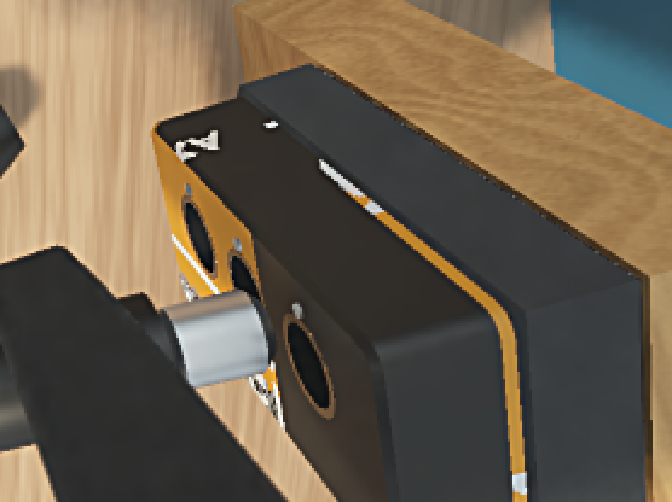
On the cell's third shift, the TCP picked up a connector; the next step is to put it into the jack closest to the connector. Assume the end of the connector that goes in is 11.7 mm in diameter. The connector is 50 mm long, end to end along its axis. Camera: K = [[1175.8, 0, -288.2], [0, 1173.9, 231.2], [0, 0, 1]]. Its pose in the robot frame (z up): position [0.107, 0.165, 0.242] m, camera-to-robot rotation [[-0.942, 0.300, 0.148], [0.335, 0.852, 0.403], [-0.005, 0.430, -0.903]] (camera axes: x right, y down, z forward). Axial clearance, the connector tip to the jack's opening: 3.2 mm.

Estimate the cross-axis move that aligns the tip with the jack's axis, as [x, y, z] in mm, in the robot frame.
[0.0, 4.2, 4.9]
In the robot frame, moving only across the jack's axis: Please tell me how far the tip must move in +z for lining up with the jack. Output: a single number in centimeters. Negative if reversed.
0.5
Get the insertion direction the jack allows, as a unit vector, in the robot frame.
[-1.00, 0.00, 0.00]
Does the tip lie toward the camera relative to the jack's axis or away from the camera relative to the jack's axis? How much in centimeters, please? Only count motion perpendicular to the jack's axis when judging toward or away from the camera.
Away, 0.1 cm
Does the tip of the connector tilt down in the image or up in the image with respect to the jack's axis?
Down
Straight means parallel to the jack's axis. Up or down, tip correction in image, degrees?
Up 3°
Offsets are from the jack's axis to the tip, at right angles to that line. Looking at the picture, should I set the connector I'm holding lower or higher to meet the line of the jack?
lower
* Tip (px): [263, 327]
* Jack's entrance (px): [308, 365]
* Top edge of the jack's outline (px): [291, 322]
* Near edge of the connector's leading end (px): [272, 324]
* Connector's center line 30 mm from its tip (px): [41, 379]
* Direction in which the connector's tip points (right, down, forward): [0.96, -0.25, -0.13]
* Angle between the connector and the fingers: 91°
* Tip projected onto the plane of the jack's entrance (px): [287, 320]
